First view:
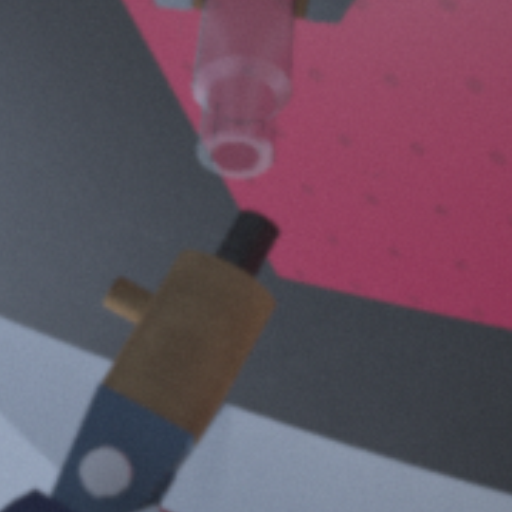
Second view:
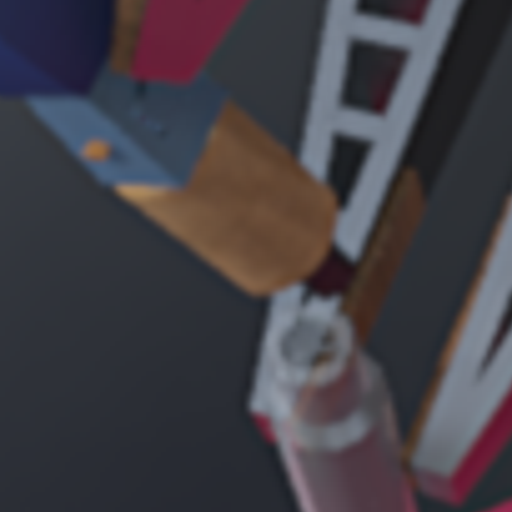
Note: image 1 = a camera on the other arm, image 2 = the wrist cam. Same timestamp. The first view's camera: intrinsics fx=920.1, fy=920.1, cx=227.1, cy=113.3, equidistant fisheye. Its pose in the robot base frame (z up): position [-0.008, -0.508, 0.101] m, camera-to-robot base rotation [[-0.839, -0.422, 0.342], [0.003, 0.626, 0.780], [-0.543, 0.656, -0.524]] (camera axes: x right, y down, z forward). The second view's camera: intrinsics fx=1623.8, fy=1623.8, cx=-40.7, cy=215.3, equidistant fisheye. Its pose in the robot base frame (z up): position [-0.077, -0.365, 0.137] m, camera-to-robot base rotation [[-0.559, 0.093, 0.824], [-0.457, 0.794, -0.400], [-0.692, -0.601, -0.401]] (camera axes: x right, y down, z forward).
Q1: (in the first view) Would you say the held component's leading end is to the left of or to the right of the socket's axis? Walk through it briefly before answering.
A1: Leading end at [260, 222], socket at [235, 157]
Gap along the axis ≈ 9.2 mm
Pushed straight in, it lands at [265, 149]
Its miss has a component of 28.6 px to the right
Scale that way ≈ 9.31 px/mm
Offset = 28.6 / 9.31 = 3.1 mm
=> right

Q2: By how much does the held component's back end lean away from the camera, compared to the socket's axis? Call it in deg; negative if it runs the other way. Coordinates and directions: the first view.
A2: 10

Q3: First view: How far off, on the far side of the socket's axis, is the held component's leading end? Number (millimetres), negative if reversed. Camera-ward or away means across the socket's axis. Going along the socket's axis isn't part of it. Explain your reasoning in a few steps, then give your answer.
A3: The first view: leading end at [260, 222], socket at [235, 157]
The second view: leading end at [333, 277], socket at [310, 342]
Let g be the gap along the axis, d the offset away from the first view's camera, and s the offset to the right in the first view
s ≈ 3.1 mm
In the first view it looks 6.3 mm out along the axis: 0.8 g + 0.6 d - 0.01 s = 6.3
In the second view it looks 4.6 mm out along the axis: 0.55 g - 0.66 d - 0.52 s = 4.6
Solving: g = 9.2 mm, d = -1.7 mm
=> -1.7

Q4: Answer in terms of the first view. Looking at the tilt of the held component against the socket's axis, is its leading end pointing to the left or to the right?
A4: right
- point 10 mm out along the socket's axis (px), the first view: [228, 235]
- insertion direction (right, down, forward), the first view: [0.08, -0.77, 0.64]
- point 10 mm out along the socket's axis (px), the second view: [291, 280]
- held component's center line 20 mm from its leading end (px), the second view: [185, 154]
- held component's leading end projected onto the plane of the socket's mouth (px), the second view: [349, 334]
